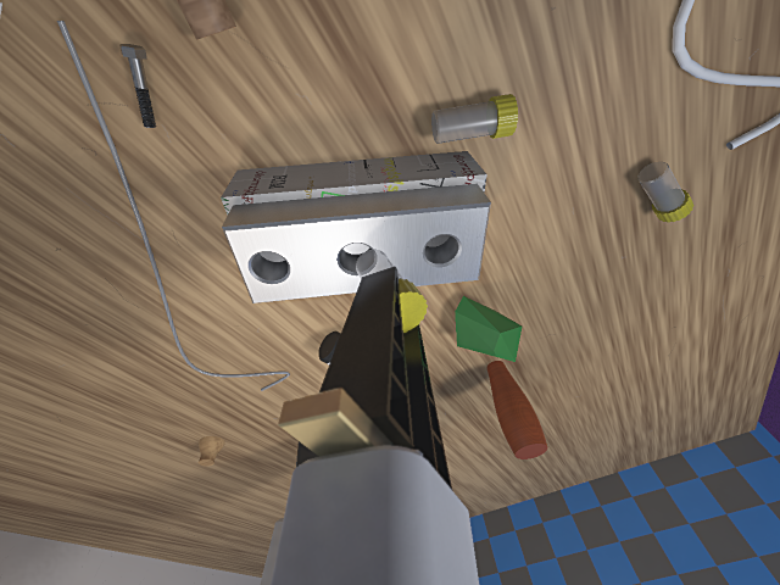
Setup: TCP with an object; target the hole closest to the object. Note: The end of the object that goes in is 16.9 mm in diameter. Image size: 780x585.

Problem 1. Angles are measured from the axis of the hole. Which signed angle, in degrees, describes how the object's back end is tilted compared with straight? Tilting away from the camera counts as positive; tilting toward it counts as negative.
-5°

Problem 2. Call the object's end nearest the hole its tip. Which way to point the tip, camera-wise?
Toward the camera.

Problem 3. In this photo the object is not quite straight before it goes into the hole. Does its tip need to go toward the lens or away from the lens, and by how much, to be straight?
Toward the lens, 5°

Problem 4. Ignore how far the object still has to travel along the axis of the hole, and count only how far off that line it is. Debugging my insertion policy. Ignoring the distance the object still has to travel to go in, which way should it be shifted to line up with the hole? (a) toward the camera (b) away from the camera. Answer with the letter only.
b

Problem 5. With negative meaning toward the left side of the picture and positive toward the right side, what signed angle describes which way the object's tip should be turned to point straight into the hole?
+14°

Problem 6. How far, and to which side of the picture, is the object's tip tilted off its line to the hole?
14° to the left

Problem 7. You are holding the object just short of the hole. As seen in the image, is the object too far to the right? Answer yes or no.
Yes

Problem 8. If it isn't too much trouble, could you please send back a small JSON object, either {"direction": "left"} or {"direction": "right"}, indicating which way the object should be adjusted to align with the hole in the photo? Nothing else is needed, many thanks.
{"direction": "left"}

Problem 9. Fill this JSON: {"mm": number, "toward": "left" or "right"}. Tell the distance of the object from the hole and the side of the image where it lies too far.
{"mm": 7, "toward": "right"}
